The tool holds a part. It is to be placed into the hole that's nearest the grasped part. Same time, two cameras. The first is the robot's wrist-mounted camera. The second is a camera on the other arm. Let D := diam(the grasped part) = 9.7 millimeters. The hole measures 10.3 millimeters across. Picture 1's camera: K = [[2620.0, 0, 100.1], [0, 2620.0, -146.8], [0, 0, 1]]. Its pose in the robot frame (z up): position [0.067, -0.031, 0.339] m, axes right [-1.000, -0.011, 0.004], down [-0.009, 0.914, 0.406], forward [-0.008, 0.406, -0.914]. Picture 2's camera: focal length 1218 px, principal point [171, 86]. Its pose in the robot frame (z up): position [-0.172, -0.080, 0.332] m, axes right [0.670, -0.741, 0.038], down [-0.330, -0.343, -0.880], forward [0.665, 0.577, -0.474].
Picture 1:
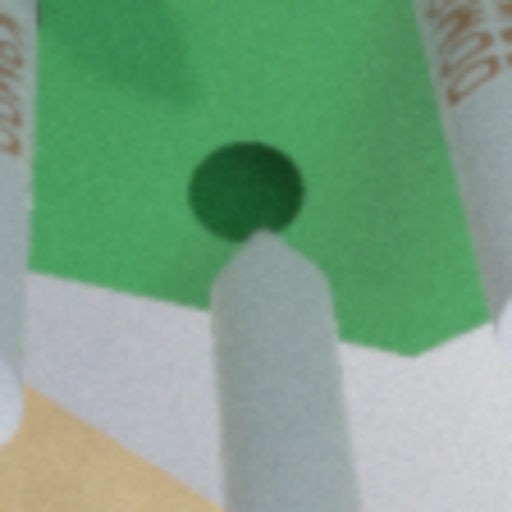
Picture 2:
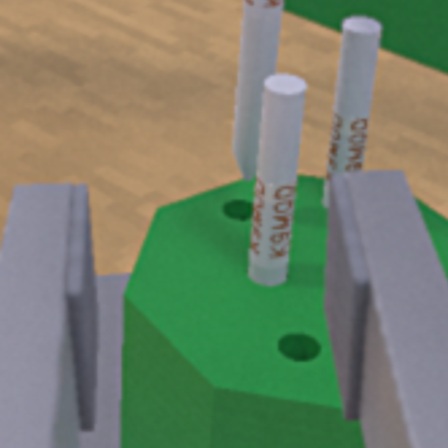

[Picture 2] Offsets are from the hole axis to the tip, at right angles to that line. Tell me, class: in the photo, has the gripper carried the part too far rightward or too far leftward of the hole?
It has carried it too far rightward.
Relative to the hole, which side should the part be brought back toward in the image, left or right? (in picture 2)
Left
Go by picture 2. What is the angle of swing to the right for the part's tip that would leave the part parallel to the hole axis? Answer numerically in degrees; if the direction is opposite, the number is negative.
0
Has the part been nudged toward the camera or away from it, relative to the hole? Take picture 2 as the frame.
Toward it
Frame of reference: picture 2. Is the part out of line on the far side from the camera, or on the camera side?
On the camera side, 1.9 mm.
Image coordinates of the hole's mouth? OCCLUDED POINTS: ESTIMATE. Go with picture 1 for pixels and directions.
[246, 192]
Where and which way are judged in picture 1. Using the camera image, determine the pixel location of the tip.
[263, 243]
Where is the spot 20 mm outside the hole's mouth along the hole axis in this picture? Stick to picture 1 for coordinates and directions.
[259, 323]
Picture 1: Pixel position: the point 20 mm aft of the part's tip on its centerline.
[279, 385]
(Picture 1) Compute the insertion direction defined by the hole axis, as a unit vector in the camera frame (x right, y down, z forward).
[0.00, -0.41, 0.91]
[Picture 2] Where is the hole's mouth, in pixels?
[240, 210]
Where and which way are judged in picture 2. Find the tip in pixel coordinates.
[247, 178]
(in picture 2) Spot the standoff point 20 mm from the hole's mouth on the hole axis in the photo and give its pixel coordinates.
[245, 147]
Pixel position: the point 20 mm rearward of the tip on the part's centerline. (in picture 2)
[253, 114]
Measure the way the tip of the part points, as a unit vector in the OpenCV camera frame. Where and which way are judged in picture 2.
[-0.04, 0.88, 0.48]
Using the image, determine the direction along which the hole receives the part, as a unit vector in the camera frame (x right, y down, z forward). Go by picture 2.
[-0.04, 0.88, 0.47]
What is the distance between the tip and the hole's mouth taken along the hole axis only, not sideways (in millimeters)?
11.5 mm
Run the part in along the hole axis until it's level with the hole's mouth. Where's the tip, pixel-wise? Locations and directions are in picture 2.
[244, 214]
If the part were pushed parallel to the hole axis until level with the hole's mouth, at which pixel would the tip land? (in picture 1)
[255, 171]
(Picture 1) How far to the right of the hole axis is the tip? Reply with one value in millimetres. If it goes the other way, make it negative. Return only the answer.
1.0
